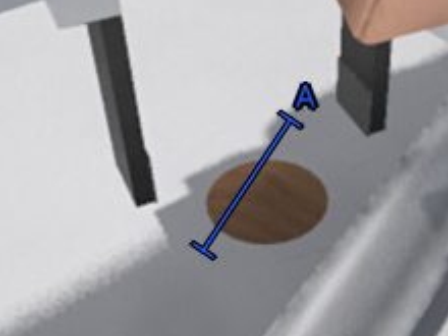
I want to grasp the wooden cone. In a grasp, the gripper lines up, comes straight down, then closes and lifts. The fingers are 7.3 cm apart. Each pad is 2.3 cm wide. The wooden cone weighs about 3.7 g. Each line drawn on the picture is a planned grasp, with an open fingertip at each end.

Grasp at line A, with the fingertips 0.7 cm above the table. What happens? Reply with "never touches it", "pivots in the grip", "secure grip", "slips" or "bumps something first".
slips
